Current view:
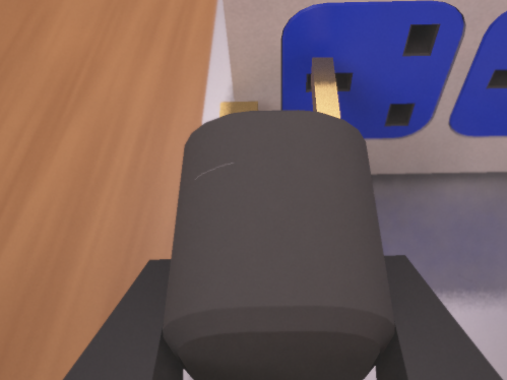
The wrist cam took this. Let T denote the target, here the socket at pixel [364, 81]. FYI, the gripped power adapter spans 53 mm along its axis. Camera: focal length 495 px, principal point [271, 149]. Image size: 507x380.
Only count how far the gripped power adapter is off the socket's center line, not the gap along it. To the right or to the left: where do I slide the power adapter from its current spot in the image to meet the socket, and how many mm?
To the right, 20 mm
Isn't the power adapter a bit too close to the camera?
No
